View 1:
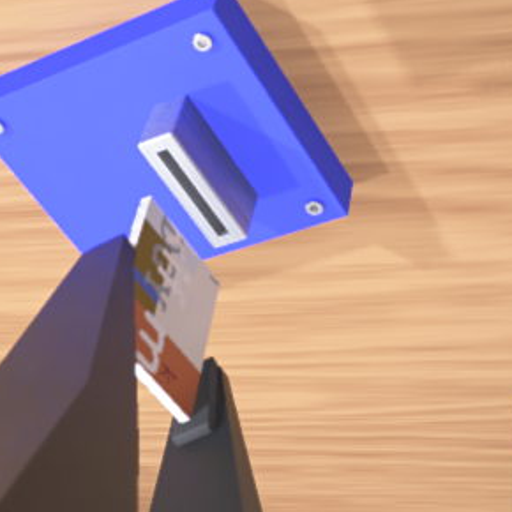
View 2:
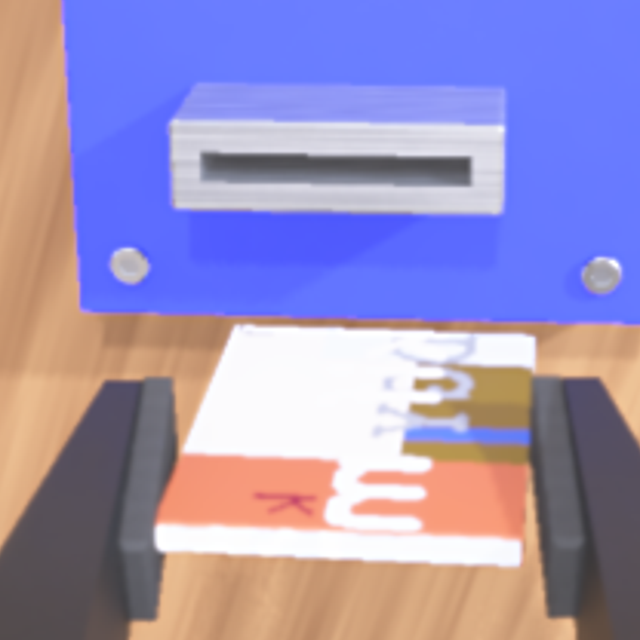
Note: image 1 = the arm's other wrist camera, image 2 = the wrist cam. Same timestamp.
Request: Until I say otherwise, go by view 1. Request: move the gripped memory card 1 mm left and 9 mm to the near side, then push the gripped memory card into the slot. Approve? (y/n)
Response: No. That move goes the wrong way. Swing the gripped memory card's tail end 2° left, pivoting on its leading end. Move the gripped memory card 1 mm left and 9 mm to the far side. Then slide it straight in.
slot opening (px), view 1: (193, 194)
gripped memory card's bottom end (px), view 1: (182, 241)
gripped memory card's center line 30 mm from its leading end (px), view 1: (148, 368)
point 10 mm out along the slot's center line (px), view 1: (182, 226)
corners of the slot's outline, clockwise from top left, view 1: (155, 152), (167, 148), (230, 233), (218, 237)
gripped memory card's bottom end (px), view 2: (384, 342)
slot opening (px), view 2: (335, 169)
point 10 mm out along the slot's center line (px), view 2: (324, 204)
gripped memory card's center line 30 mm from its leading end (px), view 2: (340, 529)
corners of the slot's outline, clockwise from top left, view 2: (199, 152), (472, 156), (472, 187), (200, 182)
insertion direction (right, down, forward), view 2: [0.07, -0.33, 0.94]
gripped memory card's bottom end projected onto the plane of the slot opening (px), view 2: (401, 246)
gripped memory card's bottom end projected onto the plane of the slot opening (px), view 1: (207, 162)
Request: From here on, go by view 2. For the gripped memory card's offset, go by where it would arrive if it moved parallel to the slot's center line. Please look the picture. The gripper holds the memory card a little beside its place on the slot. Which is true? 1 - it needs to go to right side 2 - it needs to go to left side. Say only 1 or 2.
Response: 2
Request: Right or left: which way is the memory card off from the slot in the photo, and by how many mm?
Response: Right, 7 mm
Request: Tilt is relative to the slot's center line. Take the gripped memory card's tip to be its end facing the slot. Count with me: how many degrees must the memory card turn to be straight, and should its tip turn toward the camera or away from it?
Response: 2 degrees, away from the camera.
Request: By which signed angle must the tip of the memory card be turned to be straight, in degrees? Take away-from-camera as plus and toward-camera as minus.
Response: +2°
